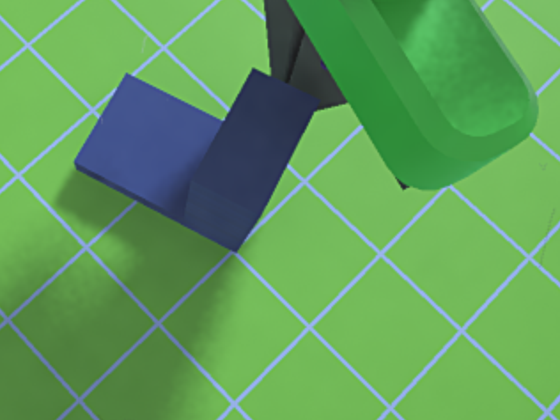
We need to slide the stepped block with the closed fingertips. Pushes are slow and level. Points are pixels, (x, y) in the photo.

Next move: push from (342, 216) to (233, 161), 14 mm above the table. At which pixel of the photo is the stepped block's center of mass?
(218, 163)

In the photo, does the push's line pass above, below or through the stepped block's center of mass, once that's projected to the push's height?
Above it

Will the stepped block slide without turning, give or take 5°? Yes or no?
No
